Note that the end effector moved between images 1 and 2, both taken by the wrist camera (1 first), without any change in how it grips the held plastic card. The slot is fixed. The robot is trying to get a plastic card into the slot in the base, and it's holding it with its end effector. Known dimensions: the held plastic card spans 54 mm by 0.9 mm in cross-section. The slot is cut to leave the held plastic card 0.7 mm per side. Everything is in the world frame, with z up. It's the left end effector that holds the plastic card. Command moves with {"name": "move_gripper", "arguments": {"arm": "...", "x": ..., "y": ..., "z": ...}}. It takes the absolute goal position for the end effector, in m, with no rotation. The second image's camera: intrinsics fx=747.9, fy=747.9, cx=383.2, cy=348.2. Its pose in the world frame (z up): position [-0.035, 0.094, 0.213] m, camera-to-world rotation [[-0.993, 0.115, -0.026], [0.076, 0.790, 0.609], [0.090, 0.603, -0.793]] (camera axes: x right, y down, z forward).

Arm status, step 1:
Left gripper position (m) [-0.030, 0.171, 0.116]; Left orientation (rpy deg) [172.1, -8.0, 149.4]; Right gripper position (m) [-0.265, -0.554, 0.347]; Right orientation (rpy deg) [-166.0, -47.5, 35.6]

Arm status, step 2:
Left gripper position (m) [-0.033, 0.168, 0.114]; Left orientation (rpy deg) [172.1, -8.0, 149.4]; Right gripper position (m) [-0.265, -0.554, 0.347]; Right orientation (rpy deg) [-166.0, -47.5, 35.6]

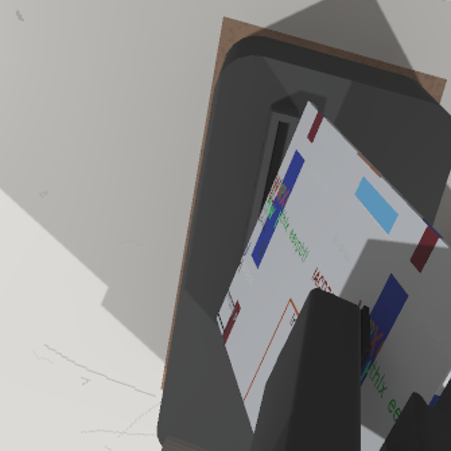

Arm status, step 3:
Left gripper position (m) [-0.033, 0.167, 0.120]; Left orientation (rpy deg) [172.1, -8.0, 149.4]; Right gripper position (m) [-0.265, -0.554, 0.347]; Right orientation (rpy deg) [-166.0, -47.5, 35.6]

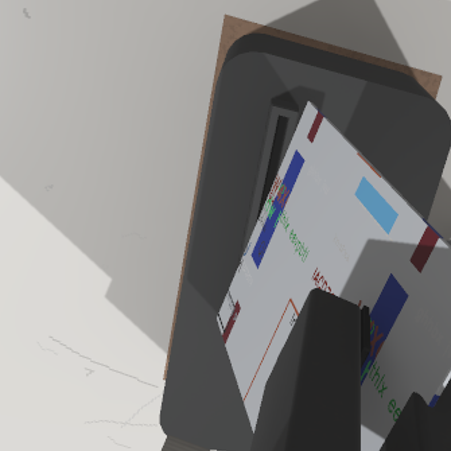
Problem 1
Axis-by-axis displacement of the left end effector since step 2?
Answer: [0.000, -0.001, 0.006]
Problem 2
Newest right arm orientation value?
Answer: [-166.0, -47.5, 35.6]
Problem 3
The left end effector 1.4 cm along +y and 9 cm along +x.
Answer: {"name": "move_gripper", "arguments": {"arm": "left", "x": 0.057, "y": 0.181, "z": 0.120}}
